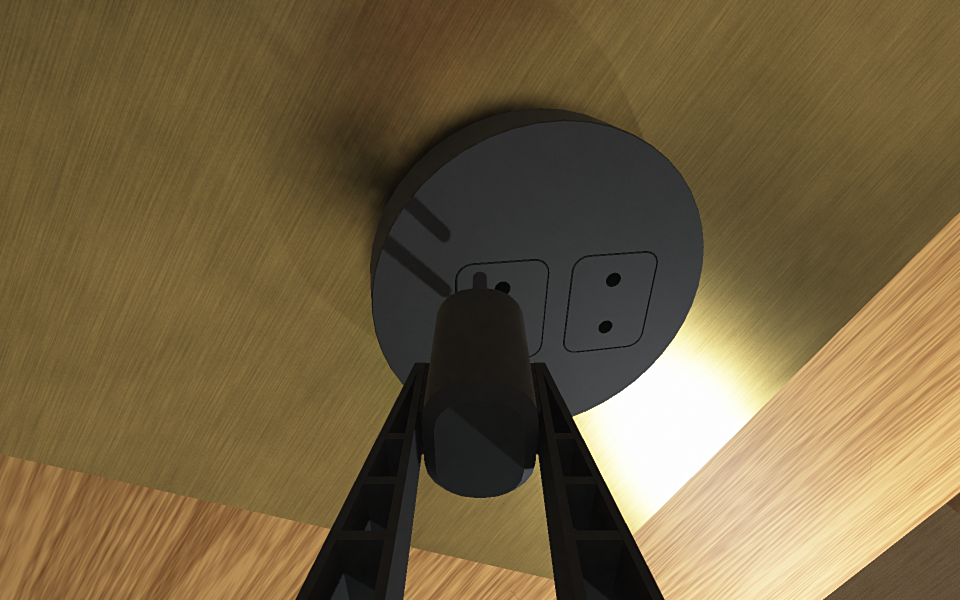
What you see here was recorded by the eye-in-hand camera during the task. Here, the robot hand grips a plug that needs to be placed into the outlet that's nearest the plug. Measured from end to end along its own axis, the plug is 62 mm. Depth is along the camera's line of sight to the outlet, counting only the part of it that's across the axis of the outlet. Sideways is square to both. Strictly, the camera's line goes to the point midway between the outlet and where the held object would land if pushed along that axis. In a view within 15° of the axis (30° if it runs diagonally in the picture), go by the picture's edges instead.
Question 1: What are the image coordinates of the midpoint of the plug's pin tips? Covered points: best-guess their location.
(479, 304)

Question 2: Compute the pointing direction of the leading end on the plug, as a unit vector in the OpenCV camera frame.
[0.00, -0.48, 0.88]

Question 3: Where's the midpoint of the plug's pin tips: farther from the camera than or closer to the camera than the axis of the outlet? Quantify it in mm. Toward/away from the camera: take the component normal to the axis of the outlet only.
Closer, 11 mm

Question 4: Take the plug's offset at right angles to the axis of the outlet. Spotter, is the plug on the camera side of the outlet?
Yes

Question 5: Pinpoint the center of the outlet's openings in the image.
(501, 313)

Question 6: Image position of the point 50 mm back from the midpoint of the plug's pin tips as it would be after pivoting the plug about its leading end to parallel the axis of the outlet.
(526, 412)

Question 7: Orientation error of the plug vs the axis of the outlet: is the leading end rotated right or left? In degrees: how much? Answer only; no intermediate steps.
Right, 11°

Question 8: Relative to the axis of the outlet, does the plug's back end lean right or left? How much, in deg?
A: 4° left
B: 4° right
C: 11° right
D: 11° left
D

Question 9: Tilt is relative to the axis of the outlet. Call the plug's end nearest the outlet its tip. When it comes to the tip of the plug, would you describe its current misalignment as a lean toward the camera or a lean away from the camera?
Away

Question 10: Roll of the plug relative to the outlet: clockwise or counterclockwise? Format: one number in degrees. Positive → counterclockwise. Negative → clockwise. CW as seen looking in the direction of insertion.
+1

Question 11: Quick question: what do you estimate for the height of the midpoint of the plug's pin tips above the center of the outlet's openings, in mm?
7 mm
